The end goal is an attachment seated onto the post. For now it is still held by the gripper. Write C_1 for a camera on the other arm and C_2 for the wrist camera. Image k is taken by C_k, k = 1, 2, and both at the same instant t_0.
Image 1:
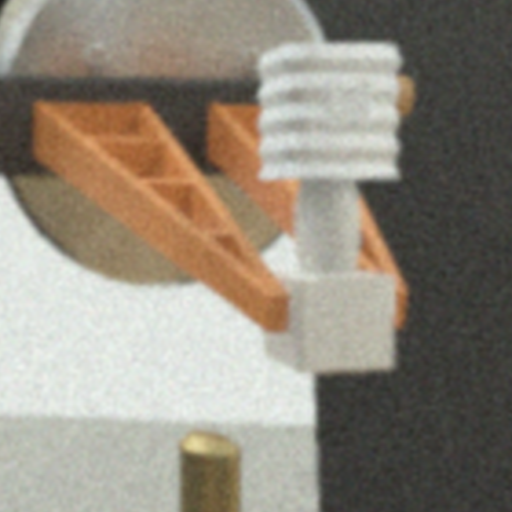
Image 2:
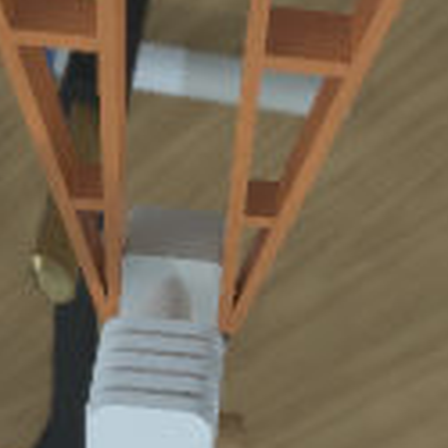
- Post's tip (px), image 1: (209, 435)
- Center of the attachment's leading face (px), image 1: (326, 362)
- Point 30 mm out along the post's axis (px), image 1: (208, 198)
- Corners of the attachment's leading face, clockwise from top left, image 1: (262, 356), (350, 352), (395, 369), (298, 374)
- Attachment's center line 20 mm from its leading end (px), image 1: (326, 220)
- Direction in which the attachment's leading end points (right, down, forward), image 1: [0.01, 0.97, 0.24]
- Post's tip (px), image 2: (50, 285)
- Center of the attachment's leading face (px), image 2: (176, 258)
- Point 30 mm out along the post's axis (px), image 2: (19, 417)
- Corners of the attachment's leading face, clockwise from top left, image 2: (132, 202), (227, 212), (217, 309), (128, 300)
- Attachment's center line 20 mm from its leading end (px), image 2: (164, 342)
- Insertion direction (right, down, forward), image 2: [0.06, -0.74, 0.67]
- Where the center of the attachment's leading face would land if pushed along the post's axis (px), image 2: (179, 232)
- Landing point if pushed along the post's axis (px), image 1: (325, 404)
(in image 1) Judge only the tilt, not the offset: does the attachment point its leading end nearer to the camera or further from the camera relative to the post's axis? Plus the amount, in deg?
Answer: 2° nearer
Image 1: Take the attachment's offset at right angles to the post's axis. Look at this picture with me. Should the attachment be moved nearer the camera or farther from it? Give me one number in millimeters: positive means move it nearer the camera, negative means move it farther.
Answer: +18.5 mm
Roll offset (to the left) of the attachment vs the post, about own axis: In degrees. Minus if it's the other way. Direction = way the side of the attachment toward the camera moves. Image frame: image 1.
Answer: 28
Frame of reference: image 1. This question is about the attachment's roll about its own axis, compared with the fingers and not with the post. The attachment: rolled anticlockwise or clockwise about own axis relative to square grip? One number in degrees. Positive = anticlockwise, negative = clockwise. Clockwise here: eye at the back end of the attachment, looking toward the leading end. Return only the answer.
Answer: 0
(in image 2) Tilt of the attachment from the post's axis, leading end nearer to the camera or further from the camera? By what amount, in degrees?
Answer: 3° further
